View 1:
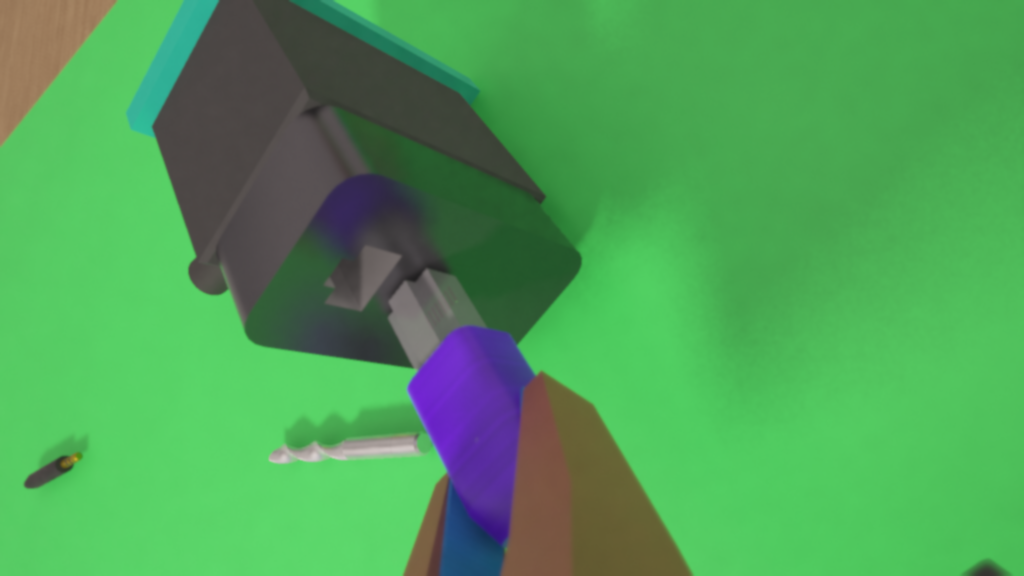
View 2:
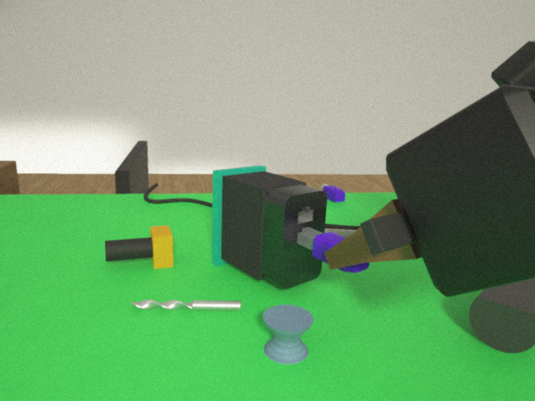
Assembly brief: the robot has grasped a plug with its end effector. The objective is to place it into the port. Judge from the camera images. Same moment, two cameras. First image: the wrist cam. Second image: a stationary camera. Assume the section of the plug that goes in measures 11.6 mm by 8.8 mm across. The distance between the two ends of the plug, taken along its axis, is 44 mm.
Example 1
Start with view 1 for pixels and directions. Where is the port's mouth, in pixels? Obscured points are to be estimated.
(363, 279)
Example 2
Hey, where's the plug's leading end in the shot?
(421, 296)
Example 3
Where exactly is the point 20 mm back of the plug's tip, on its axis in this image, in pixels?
(471, 385)
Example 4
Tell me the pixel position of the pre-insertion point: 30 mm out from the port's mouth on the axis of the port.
(441, 425)
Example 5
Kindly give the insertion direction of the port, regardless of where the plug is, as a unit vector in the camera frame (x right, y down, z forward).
[-0.47, -0.66, 0.59]
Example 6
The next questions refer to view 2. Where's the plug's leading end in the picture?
(304, 236)
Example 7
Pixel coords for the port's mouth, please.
(305, 216)
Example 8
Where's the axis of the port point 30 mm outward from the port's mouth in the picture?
(344, 230)
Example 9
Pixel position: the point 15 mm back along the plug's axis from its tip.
(322, 244)
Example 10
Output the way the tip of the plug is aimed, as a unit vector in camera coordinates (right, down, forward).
[-0.62, -0.24, 0.75]
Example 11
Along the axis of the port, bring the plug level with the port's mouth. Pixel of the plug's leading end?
(303, 236)
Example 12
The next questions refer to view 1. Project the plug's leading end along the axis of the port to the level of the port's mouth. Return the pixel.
(420, 294)
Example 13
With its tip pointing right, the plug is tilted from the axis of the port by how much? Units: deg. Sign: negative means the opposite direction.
+1
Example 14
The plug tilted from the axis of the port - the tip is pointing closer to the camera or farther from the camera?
Closer
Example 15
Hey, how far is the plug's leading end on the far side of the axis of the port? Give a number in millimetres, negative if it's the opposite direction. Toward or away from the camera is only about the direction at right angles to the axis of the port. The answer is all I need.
+10.2
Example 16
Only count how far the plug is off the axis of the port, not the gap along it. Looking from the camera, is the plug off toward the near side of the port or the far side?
Far side
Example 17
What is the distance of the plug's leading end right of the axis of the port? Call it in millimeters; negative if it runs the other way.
+6.8
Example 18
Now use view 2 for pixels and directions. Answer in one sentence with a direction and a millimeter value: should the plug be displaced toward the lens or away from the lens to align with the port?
It should be displaced 4.9 mm toward the lens.
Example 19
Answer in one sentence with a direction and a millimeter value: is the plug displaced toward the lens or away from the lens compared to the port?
It is displaced 4.9 mm away from the lens.
